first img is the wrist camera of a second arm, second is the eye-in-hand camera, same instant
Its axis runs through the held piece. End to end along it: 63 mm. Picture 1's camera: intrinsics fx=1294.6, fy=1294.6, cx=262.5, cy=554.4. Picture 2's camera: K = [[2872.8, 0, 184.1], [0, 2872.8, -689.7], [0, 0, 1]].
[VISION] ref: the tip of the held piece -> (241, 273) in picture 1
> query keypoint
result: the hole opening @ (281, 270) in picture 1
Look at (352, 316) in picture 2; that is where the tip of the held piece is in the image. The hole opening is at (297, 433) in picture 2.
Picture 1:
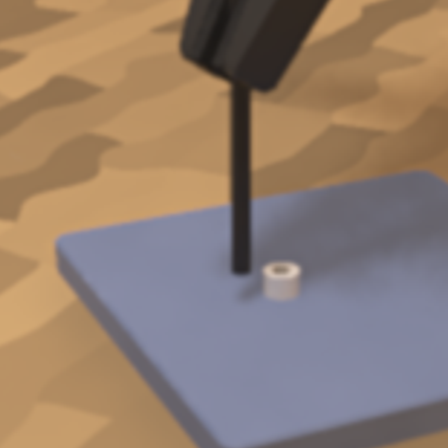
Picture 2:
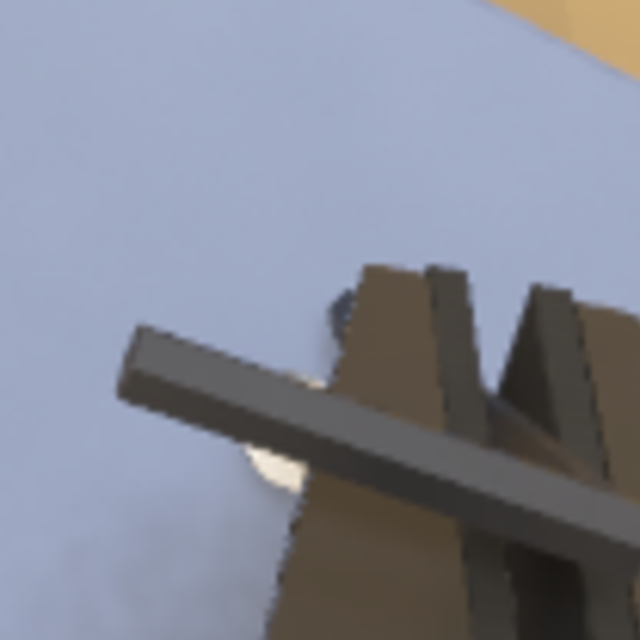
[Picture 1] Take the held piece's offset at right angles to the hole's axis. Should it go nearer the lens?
No

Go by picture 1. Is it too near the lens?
Yes

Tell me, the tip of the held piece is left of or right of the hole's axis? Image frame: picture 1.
left

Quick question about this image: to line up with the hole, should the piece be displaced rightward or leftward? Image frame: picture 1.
It should be displaced rightward.

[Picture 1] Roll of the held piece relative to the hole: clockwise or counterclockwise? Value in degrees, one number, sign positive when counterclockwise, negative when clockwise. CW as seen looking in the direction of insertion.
+8

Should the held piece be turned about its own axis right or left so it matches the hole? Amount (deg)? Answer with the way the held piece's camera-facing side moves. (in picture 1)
8 degrees left

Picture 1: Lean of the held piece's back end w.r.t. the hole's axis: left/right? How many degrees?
1 degree right

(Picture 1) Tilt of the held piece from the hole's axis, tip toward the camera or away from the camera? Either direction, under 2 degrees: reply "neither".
neither
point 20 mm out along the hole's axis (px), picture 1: (281, 159)
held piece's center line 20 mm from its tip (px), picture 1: (240, 160)
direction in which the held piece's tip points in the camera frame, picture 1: [0.00, 0.82, 0.57]
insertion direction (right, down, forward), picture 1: [0.01, 0.80, 0.60]
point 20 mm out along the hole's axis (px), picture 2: (350, 489)
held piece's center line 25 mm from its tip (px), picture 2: (430, 383)
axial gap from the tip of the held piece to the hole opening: 1.0 mm
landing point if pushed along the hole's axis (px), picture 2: (349, 314)
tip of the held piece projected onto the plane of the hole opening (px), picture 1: (241, 278)
